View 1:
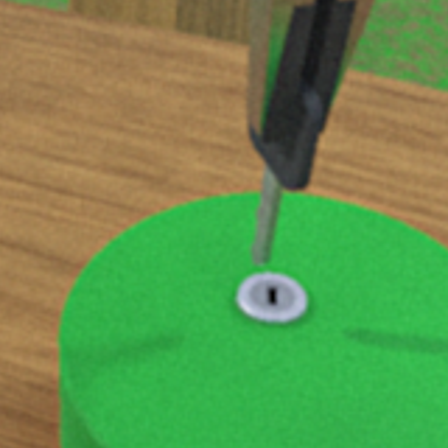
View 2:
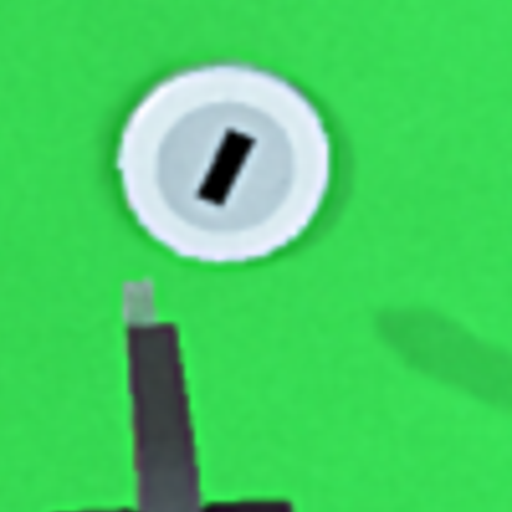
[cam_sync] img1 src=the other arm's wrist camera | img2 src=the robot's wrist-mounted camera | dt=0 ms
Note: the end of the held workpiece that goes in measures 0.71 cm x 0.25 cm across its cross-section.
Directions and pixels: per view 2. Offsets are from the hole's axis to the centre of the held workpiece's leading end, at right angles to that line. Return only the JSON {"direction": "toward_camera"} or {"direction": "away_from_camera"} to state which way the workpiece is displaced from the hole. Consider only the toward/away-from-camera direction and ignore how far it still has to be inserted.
{"direction": "away_from_camera"}
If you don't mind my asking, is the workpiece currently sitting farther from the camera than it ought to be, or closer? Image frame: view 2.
farther
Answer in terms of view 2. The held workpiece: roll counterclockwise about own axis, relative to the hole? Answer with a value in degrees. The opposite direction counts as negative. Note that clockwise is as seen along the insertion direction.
27.4
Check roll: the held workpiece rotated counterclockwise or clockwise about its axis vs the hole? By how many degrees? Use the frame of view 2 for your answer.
Counterclockwise, 27.4°
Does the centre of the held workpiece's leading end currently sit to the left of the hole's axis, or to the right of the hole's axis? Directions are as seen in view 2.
Left
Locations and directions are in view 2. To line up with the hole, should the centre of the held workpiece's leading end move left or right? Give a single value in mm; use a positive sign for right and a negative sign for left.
8.9
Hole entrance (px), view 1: (272, 295)
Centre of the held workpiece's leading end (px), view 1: (257, 262)
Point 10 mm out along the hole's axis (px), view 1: (276, 268)
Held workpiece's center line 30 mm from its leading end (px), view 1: (274, 169)
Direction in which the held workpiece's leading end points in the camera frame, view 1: [-0.04, 0.71, 0.71]
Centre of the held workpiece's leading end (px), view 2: (137, 296)
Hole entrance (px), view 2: (225, 167)
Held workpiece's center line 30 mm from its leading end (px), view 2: (157, 461)
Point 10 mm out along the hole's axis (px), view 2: (231, 206)
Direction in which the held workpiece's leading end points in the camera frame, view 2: [-0.08, -0.37, 0.93]
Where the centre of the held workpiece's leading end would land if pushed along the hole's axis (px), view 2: (133, 218)
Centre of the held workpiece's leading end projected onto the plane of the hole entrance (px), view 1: (250, 313)
